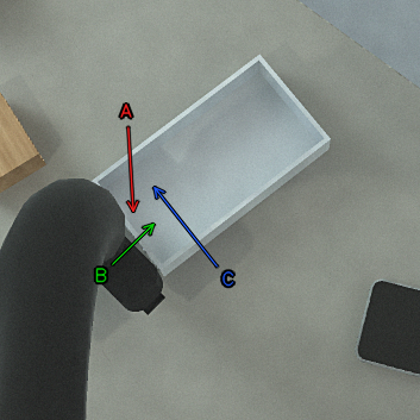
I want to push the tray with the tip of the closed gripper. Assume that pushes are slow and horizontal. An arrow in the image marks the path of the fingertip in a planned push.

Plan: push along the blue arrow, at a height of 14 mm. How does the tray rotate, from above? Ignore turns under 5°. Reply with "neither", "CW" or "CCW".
CW

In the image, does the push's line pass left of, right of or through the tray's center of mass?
Left of it

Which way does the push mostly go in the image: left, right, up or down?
up
